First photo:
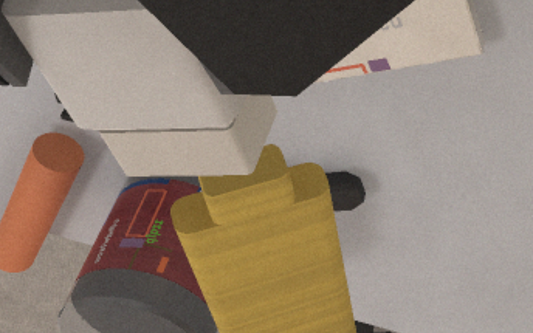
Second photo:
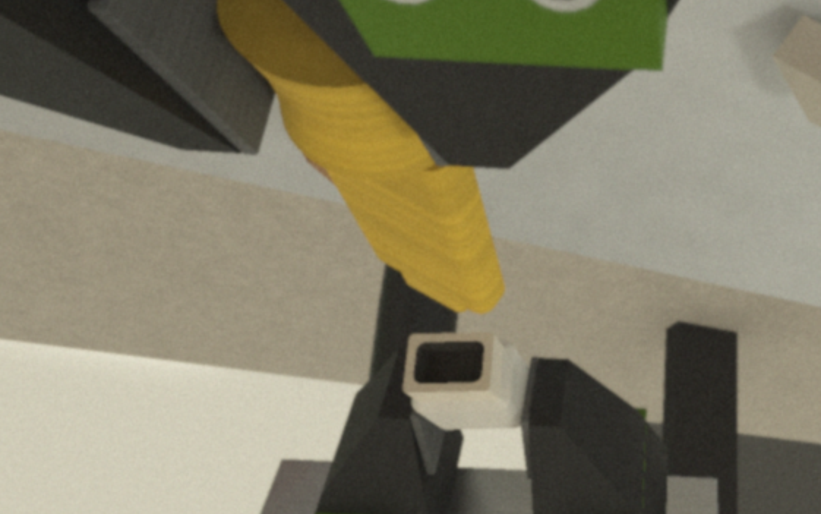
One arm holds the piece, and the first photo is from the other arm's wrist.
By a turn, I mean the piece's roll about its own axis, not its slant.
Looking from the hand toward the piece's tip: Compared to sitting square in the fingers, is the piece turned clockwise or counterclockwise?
clockwise

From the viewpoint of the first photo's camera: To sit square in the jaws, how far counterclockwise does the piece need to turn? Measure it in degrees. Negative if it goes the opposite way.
-24

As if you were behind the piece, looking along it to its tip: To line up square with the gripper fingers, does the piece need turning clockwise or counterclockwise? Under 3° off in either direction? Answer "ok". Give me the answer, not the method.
counterclockwise

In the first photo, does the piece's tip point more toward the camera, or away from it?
toward
